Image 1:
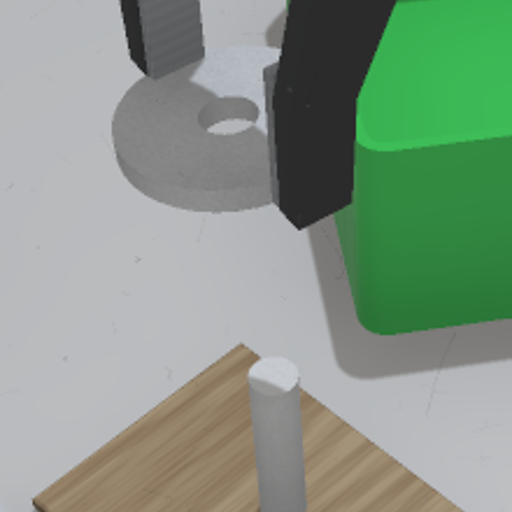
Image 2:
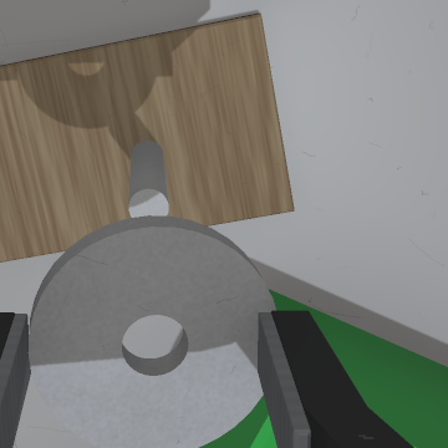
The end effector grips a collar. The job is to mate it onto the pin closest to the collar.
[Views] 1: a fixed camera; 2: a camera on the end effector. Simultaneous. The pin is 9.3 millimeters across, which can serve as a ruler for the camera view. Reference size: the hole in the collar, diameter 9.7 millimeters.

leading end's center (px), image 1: (232, 138)
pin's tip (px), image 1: (273, 375)
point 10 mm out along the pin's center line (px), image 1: (270, 339)
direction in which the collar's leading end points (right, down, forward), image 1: [0.07, 0.69, 0.72]
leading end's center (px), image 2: (151, 329)
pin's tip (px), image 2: (148, 207)
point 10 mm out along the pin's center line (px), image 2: (149, 224)
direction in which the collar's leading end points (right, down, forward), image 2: [-0.05, -0.20, 0.98]
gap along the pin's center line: 61.2 mm
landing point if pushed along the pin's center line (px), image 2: (147, 190)
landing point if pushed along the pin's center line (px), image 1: (254, 386)
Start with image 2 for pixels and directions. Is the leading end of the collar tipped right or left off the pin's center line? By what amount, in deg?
left, 6 degrees
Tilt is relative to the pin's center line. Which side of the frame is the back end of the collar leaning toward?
Right
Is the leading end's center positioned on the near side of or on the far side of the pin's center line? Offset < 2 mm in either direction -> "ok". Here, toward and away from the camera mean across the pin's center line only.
near side
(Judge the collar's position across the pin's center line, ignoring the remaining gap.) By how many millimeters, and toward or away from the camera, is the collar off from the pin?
4.1 mm toward the camera.
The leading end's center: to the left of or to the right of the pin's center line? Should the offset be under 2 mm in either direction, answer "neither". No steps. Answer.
neither
